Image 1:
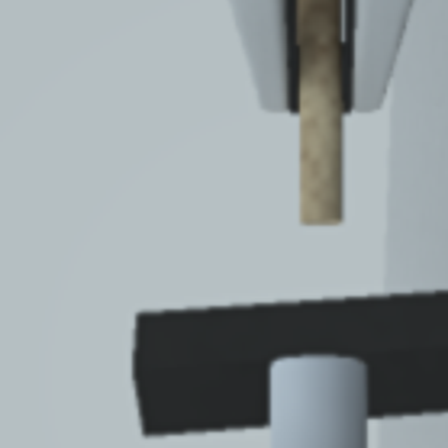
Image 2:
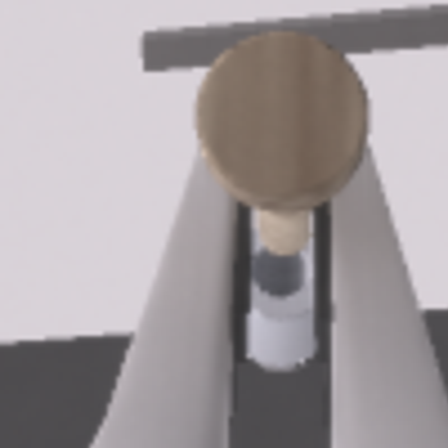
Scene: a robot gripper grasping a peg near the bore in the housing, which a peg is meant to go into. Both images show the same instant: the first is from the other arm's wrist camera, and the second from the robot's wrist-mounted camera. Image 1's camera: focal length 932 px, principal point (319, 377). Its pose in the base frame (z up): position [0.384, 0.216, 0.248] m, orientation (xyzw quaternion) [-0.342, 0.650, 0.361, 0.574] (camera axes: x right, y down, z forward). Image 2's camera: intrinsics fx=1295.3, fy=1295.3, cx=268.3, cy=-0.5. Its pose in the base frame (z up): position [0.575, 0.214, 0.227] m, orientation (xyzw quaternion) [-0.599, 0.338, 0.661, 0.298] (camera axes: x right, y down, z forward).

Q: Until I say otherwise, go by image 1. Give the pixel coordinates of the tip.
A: (321, 222)
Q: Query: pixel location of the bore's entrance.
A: (319, 362)
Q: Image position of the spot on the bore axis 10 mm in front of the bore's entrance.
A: (319, 291)
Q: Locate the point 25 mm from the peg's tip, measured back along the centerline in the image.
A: (320, 42)
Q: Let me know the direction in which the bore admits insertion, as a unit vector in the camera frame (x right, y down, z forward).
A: [0.00, 0.99, -0.12]
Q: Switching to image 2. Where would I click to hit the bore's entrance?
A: (281, 269)
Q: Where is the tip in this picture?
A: (285, 229)
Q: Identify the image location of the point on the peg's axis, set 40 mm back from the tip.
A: (282, 124)
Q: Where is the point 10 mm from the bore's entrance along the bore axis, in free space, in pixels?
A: (281, 242)
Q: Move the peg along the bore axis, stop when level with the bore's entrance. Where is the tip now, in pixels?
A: (284, 283)
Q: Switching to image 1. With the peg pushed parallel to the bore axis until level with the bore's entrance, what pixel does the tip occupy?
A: (322, 361)
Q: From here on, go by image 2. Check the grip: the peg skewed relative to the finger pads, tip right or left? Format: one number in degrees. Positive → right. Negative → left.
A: 0.5
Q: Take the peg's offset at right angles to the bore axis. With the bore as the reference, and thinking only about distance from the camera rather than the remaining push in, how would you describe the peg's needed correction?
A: Further from the camera
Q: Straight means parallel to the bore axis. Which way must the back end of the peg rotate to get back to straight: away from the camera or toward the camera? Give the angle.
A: Away from the camera, 7.5°
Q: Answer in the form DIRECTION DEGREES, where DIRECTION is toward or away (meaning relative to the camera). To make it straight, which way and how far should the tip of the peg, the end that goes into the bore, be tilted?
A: toward 7.5
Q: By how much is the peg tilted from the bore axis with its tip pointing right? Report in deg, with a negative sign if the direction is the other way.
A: 0.5
